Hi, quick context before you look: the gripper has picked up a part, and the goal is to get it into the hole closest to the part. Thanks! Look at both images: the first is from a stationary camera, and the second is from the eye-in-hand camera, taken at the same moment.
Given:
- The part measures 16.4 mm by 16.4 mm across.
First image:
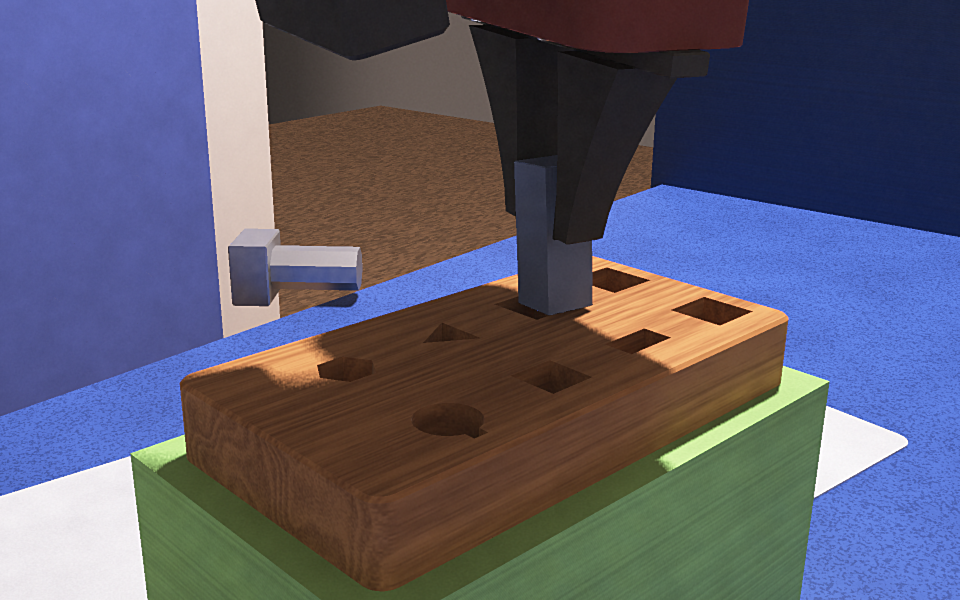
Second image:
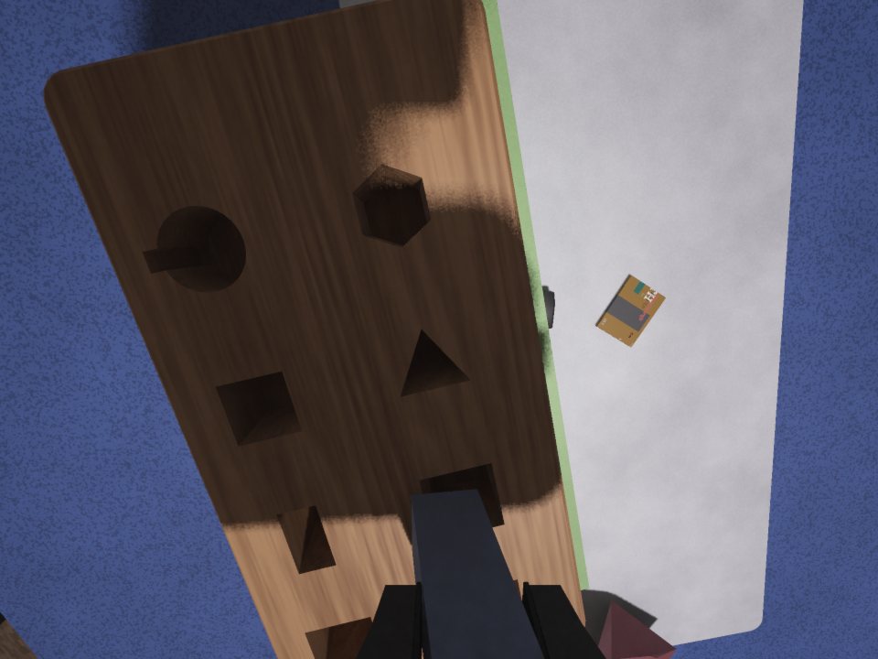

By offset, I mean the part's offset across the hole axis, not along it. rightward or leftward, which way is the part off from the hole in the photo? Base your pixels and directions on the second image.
leftward
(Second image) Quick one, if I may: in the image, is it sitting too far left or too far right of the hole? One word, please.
left
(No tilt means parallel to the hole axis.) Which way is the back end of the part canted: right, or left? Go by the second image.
It's canted right.
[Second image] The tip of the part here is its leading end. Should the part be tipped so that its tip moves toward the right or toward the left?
Its tip should move toward the right.
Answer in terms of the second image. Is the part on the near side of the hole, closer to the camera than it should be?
No
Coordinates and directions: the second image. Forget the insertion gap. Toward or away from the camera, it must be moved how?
Toward the camera
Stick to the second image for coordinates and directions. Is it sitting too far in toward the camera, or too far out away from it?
Too far out away from it
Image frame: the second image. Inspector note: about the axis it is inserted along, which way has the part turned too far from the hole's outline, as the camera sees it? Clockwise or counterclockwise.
clockwise
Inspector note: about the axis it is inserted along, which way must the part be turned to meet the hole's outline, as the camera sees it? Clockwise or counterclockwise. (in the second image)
counterclockwise
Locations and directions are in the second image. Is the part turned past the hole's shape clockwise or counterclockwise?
clockwise
